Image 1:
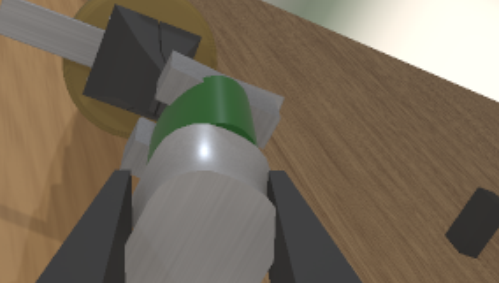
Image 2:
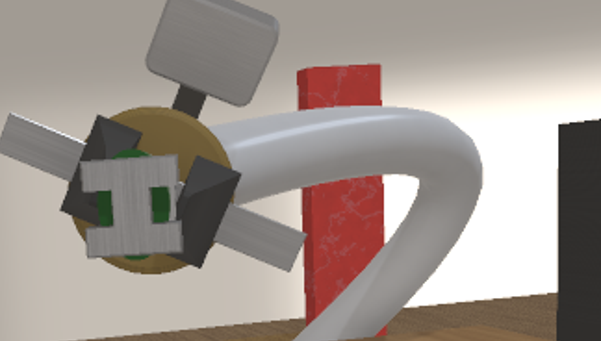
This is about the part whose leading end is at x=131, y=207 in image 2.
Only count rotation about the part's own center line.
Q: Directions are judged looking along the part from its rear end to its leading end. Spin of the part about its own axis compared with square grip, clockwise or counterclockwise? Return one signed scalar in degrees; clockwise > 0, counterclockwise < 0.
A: 26.2
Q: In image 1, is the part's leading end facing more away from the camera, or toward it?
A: away
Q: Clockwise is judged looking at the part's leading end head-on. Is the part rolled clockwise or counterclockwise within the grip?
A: counterclockwise
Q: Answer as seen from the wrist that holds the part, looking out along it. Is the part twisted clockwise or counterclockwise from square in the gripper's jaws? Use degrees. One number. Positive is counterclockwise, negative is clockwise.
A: -26.2
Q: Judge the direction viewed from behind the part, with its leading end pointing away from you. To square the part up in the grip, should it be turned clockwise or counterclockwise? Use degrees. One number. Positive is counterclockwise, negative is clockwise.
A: 26.2
